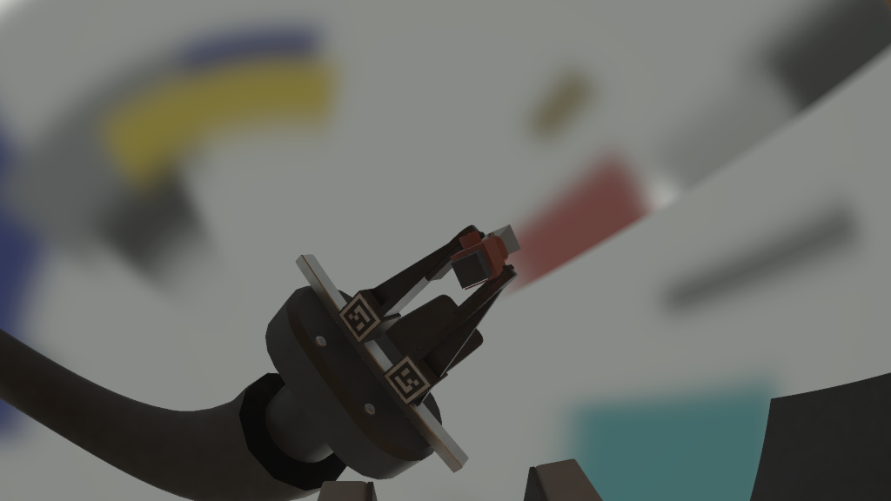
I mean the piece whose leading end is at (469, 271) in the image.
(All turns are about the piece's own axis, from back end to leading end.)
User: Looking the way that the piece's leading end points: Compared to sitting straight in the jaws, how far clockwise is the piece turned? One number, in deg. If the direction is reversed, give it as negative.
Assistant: -20
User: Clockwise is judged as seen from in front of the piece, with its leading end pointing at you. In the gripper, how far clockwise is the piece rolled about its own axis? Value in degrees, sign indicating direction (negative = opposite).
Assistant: +20
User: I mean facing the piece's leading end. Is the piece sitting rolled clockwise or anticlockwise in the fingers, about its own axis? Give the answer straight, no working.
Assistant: Clockwise
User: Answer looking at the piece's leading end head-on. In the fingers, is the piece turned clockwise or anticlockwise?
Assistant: Clockwise
